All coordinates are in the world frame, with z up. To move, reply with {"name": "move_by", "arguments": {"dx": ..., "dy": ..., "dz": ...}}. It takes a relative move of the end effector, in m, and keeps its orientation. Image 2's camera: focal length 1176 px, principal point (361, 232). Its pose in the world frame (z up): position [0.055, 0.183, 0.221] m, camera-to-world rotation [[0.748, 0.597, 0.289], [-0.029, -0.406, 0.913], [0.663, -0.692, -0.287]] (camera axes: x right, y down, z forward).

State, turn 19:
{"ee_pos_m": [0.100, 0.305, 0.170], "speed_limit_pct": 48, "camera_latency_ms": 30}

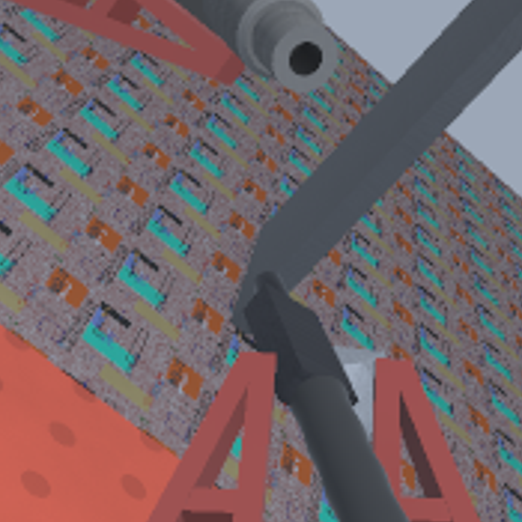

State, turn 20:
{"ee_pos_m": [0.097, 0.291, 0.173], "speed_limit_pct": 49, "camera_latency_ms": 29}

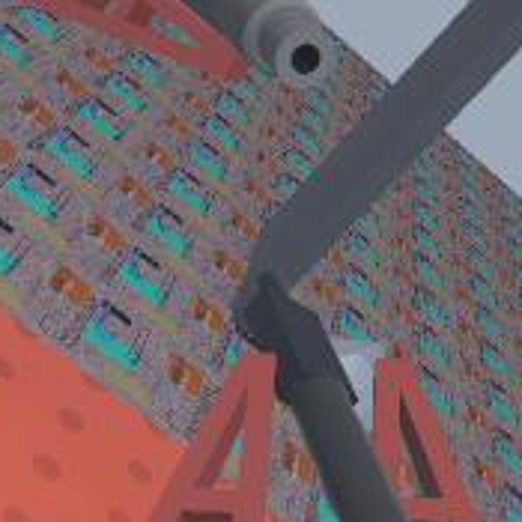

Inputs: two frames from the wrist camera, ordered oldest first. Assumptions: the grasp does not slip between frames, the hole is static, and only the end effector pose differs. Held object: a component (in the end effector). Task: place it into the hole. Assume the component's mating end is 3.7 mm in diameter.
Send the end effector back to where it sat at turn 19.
{"name": "move_by", "arguments": {"dx": 0.003, "dy": 0.014, "dz": -0.003}}
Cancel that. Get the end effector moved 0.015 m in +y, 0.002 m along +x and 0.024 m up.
{"name": "move_by", "arguments": {"dx": 0.002, "dy": 0.015, "dz": 0.024}}
